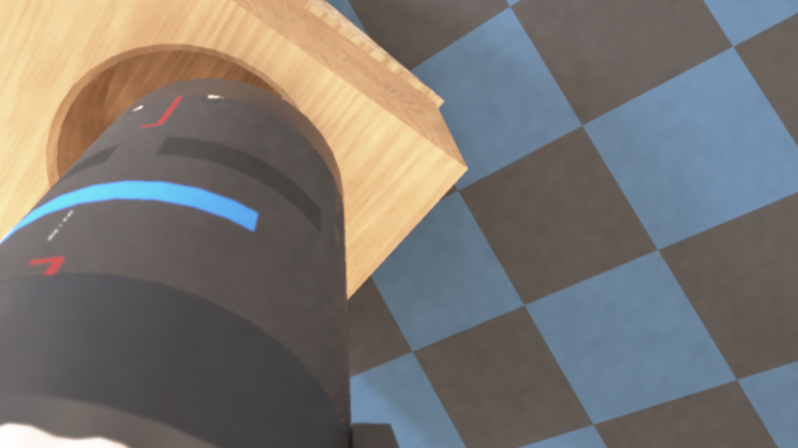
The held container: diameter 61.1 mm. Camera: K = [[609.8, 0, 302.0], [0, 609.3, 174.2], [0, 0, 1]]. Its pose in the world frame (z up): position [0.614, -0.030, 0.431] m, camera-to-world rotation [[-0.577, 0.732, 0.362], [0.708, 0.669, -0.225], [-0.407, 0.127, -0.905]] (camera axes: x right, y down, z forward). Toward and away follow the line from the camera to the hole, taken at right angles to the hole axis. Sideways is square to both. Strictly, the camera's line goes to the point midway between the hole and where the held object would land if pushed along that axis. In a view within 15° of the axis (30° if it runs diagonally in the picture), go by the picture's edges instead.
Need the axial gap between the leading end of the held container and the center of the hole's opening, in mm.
8.7
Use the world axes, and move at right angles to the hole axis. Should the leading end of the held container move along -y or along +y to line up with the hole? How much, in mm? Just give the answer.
7.3 mm -y
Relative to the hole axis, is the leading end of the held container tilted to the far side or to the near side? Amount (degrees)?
0.7° to the near side
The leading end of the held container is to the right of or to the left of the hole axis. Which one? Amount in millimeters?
9.2 mm right
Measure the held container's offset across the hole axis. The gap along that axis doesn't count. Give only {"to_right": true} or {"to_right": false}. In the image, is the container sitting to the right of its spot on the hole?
{"to_right": true}
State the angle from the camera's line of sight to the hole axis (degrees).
28.6
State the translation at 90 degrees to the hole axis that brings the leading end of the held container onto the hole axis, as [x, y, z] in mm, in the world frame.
[7.2, -7.3, 3.6]
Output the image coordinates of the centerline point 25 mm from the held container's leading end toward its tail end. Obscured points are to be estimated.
(200, 249)
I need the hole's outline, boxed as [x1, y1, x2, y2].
[53, 52, 317, 293]
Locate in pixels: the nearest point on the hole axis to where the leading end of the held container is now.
(177, 198)
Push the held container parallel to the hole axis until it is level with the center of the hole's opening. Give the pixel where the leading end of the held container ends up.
(226, 180)
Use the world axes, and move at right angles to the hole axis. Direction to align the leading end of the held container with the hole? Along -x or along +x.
+x
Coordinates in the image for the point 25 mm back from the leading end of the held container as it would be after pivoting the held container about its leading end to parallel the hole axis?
(200, 247)
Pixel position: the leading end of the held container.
(220, 195)
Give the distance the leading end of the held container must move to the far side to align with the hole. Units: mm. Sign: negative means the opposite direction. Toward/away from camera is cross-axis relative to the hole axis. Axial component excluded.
+5.7
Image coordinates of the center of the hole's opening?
(185, 183)
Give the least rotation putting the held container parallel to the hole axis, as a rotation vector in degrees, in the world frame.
[1, -1, 0]
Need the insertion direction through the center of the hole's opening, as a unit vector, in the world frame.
[0.00, -0.45, -0.89]
